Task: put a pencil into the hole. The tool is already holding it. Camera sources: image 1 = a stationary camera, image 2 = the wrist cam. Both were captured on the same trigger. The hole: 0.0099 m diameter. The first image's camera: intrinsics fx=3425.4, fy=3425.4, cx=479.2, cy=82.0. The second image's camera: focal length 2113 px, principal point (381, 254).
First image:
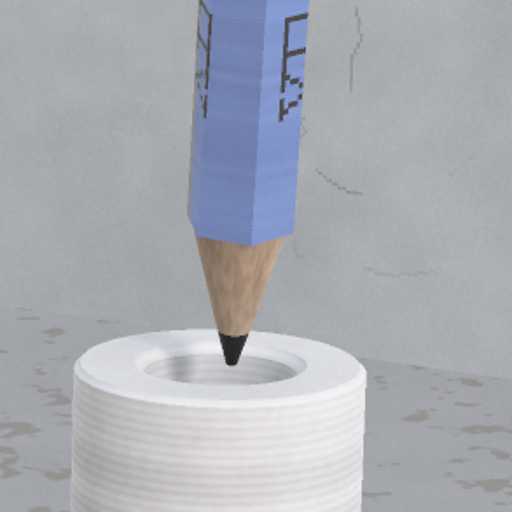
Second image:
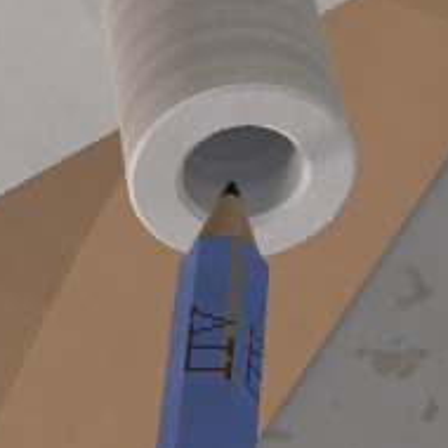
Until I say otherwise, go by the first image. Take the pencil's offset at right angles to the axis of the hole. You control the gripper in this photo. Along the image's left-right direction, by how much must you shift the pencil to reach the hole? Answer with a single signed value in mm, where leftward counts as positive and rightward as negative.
+0.7 mm
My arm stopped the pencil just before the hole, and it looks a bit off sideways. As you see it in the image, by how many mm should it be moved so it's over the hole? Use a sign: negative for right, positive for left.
+0.7 mm
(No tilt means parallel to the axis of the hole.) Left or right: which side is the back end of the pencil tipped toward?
Right
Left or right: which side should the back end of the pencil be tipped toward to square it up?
Left
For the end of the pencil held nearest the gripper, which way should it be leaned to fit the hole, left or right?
left
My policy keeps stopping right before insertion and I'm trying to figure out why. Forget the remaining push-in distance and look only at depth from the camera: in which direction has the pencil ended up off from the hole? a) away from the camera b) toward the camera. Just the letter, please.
b
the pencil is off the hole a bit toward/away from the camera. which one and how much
toward, 0.9 mm
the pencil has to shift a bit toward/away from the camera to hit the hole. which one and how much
away, 0.9 mm
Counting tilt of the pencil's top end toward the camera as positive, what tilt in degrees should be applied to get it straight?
-11°
